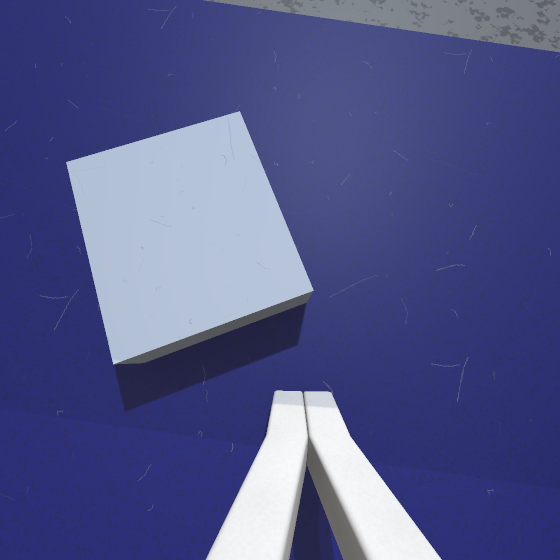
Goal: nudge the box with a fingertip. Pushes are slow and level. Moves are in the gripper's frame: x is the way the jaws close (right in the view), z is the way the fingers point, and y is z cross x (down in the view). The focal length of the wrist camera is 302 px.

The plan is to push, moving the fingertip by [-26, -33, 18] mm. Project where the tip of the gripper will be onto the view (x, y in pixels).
[232, 297]

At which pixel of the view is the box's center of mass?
[192, 235]

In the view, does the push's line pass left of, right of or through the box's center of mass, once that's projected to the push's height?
Through it

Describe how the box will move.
It slides along with almost no turn.
